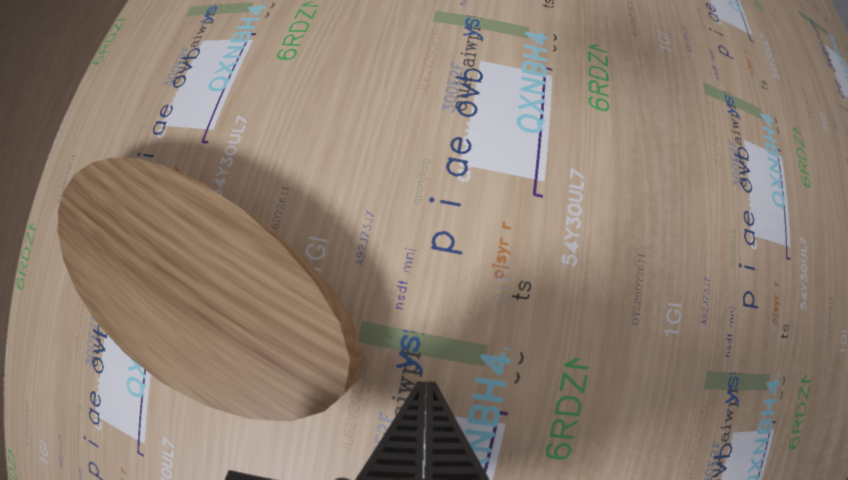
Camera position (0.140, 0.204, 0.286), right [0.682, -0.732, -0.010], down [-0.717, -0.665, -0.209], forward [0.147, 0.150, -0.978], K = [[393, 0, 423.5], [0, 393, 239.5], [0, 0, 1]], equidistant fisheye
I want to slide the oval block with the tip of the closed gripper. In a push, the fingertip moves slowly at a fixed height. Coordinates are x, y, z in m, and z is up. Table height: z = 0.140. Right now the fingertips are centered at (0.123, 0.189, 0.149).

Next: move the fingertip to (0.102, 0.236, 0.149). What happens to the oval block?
It slides along with almost no turn.

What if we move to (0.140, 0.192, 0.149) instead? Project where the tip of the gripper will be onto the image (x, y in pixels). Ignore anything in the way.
(454, 346)

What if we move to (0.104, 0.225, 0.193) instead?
(268, 367)

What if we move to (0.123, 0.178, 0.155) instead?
(450, 412)

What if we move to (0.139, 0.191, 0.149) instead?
(454, 349)
